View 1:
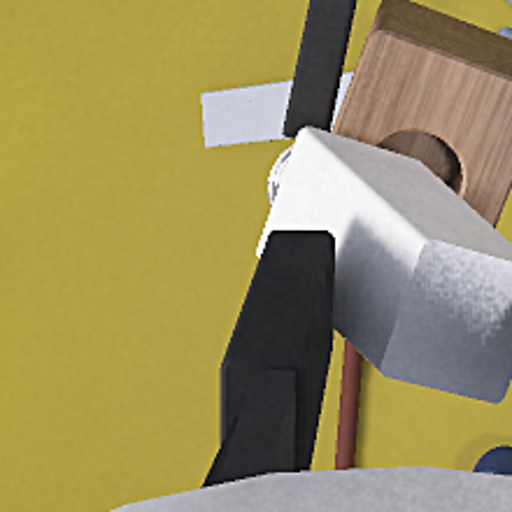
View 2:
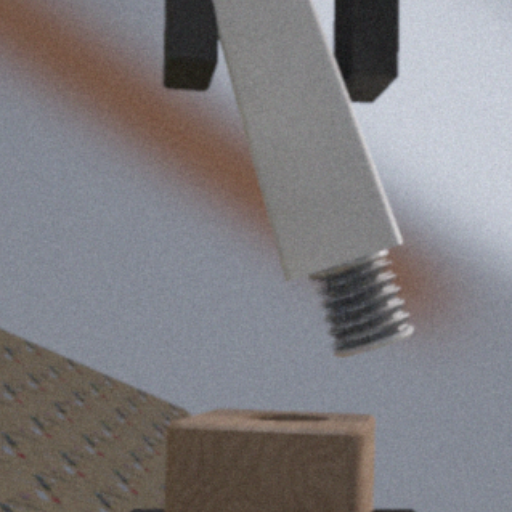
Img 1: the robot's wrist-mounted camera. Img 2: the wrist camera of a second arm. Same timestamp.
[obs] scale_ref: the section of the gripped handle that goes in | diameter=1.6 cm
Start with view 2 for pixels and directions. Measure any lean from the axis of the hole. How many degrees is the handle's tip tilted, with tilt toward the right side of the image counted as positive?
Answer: 20°
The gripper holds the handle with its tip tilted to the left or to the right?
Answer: The tip is tilted to the right.
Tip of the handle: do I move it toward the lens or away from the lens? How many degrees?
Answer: Toward the lens, 7°
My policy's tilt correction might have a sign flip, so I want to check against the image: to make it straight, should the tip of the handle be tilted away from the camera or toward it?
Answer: The tip should be tilted toward the camera.
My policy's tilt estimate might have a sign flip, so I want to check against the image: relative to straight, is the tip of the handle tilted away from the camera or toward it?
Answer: The tip is tilted away from the camera.
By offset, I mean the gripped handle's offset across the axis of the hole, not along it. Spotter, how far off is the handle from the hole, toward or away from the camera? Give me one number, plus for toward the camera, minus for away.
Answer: -1 mm
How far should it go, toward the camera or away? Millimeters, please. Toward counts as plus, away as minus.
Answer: +1 mm
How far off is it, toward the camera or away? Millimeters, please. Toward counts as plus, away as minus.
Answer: -1 mm
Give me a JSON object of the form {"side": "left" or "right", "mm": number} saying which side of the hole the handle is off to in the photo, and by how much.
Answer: {"side": "right", "mm": 17}
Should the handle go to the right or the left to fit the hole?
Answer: It should go to the left.
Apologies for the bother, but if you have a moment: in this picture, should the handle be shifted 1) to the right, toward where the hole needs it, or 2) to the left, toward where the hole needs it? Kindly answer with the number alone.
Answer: 2
